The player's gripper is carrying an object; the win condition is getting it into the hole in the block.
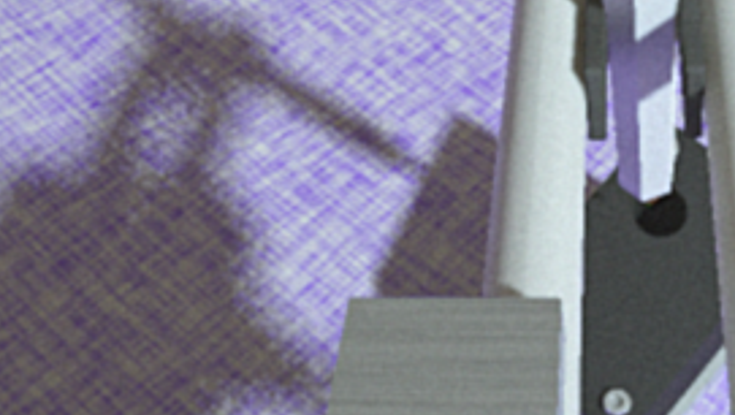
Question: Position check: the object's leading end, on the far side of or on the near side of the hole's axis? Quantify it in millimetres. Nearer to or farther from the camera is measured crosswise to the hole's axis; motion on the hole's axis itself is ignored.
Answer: 2 mm to the near side

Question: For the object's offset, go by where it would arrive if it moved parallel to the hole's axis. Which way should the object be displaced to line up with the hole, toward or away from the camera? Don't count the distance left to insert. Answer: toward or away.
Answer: away

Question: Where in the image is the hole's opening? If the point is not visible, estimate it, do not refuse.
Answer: (660, 211)

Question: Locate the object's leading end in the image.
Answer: (647, 202)

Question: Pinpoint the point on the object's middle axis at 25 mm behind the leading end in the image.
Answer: (645, 157)

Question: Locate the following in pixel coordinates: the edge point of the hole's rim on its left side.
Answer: (632, 211)

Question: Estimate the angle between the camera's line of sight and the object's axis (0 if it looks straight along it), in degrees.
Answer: 18.1

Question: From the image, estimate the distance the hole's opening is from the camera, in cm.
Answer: 24.7 cm

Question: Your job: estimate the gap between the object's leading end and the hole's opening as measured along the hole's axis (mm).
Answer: 12

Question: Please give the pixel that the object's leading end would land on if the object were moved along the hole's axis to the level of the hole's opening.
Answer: (647, 221)

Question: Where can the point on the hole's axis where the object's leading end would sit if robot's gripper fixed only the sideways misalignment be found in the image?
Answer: (660, 192)

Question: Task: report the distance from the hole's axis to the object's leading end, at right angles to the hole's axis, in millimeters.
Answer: 3
